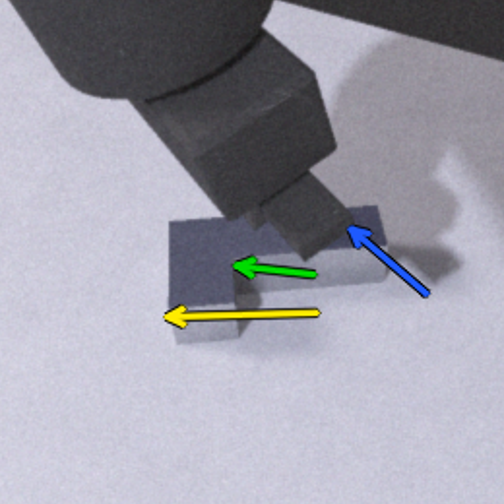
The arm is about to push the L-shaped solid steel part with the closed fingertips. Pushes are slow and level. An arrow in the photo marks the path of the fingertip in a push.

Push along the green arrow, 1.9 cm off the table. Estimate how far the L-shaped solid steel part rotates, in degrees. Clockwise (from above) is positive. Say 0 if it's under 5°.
0
